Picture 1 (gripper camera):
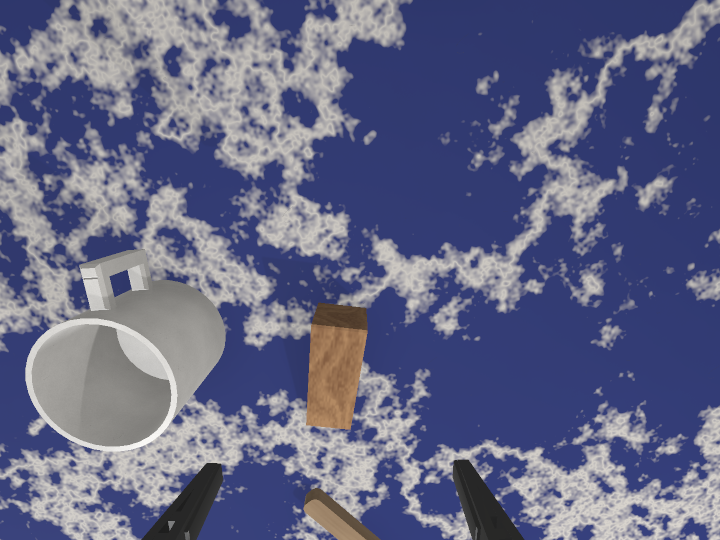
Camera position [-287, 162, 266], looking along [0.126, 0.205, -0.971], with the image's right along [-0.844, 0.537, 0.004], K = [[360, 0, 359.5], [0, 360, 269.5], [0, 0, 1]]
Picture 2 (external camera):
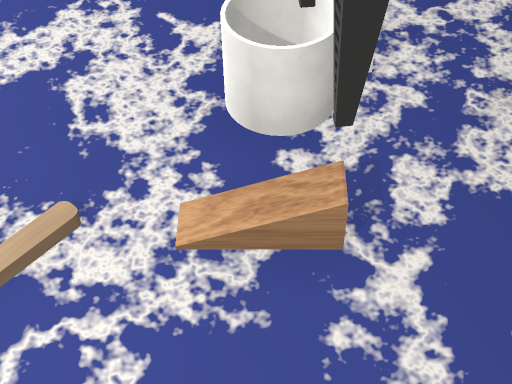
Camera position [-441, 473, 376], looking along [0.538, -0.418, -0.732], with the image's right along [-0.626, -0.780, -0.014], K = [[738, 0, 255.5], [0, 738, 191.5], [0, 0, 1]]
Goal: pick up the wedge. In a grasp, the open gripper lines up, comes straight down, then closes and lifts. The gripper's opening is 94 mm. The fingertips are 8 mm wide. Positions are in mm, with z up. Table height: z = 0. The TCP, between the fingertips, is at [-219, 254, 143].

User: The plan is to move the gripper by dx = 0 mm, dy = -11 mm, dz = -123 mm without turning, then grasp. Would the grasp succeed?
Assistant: Yes.

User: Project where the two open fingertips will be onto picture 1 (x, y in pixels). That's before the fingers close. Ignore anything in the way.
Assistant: [275, 329] and [403, 328]

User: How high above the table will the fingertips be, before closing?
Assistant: 20 mm
